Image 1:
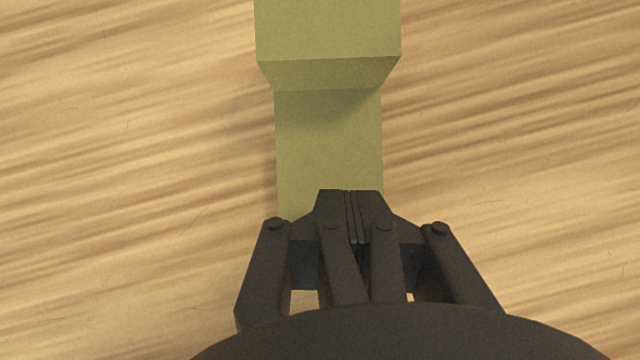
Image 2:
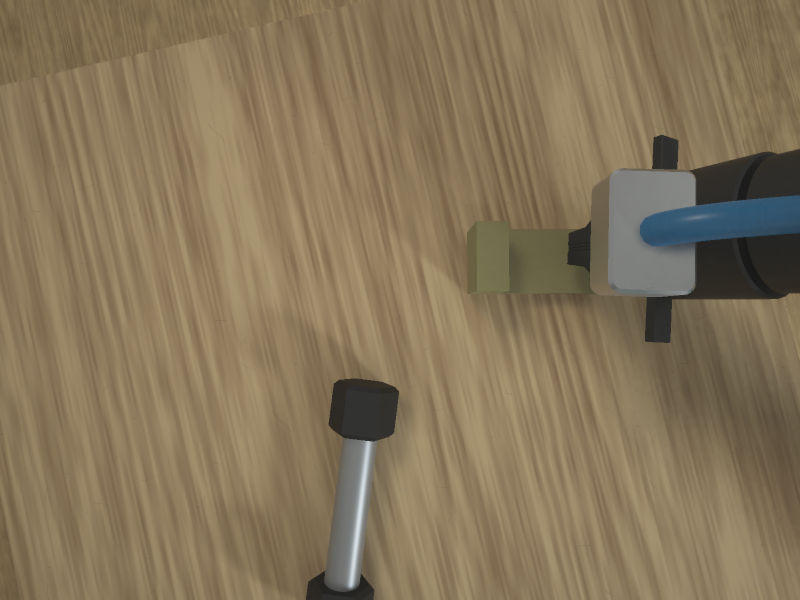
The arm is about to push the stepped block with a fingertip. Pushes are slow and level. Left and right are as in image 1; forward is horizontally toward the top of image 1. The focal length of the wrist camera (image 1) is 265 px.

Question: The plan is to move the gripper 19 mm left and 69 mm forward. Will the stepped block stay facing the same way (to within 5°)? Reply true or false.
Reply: true
